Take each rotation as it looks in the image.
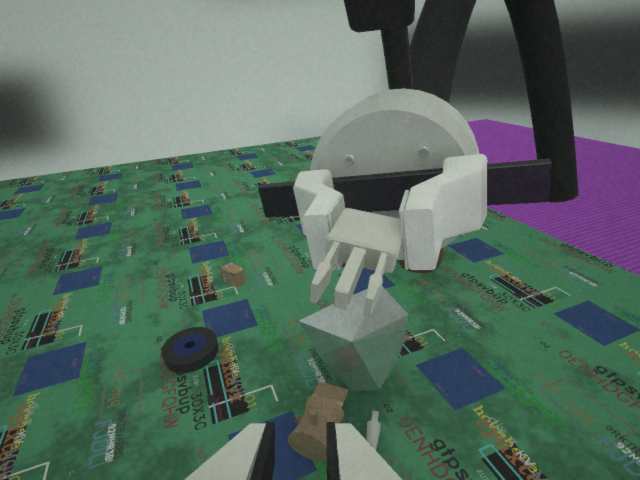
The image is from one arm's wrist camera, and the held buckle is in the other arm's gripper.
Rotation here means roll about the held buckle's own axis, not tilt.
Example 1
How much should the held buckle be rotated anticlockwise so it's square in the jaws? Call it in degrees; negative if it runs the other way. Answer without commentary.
+15.5
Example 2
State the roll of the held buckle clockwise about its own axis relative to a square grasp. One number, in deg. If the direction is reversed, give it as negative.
+15.5
